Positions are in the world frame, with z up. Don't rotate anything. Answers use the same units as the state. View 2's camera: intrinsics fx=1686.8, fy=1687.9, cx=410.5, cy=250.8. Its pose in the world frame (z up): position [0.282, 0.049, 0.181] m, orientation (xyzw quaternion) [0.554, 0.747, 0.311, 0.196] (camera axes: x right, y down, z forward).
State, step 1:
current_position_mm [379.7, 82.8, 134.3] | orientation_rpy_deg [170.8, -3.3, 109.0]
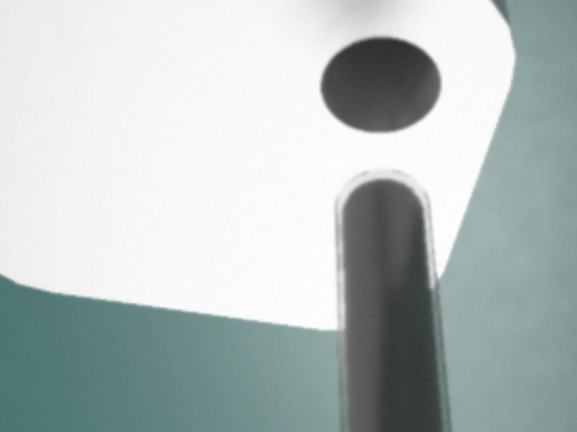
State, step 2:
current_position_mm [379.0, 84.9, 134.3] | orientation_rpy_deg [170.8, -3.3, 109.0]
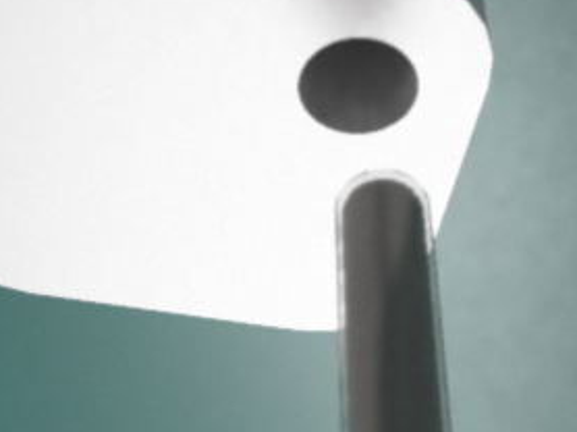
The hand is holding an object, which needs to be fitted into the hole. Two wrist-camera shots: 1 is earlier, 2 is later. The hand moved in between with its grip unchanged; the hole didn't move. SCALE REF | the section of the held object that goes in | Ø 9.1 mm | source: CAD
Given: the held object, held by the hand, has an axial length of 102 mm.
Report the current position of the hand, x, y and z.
[379.0, 84.9, 134.3]

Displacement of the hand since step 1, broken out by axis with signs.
[-0.7, 2.1, 0.0]
